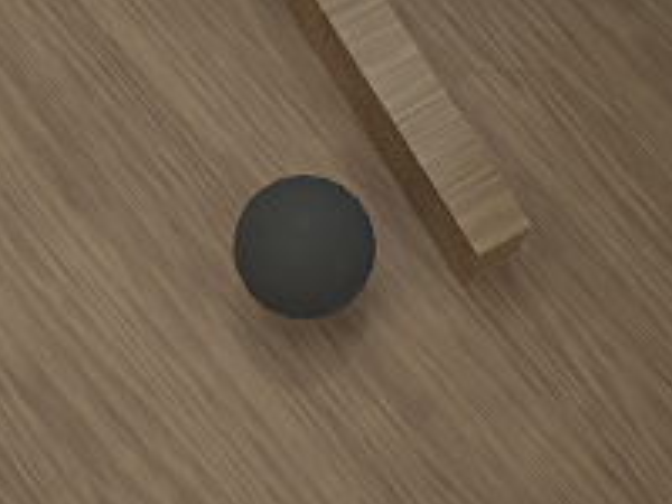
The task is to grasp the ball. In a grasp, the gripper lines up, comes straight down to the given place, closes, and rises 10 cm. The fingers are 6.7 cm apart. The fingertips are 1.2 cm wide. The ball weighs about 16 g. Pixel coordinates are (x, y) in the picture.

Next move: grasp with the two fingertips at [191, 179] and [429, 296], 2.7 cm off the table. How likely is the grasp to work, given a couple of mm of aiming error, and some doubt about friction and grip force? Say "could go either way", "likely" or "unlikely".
could go either way
